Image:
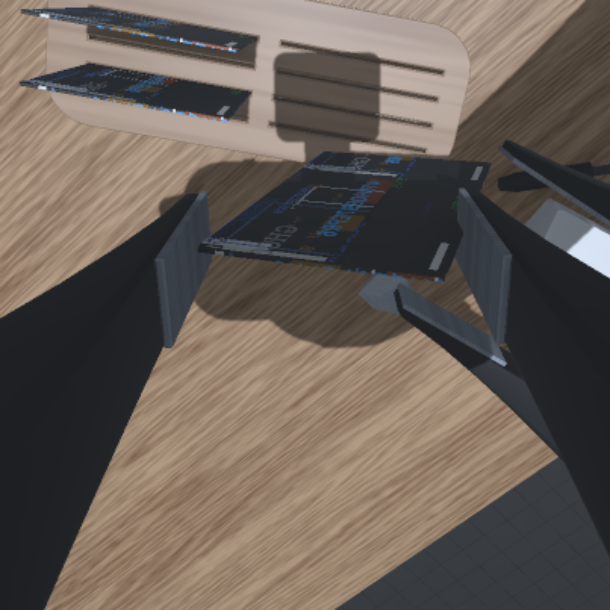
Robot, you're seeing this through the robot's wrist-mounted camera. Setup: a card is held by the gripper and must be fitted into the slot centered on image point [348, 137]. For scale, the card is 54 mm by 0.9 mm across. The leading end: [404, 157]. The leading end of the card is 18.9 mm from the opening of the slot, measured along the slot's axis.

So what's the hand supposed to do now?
Swing the card's rear end 19° right and 2° toward the top of the picture, pivoting on its leading end. Twist it 11° clockwise, as seen from its rear end. Shift the card 18 mm left and 3 mm toward the top of the picture. Then guide it straight in.
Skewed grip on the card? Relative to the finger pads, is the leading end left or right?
Right
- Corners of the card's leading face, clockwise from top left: [328, 151], [487, 162], [486, 164], [328, 154]
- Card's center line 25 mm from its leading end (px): [385, 180]
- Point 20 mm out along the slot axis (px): [349, 150]
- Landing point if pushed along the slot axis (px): [399, 145]
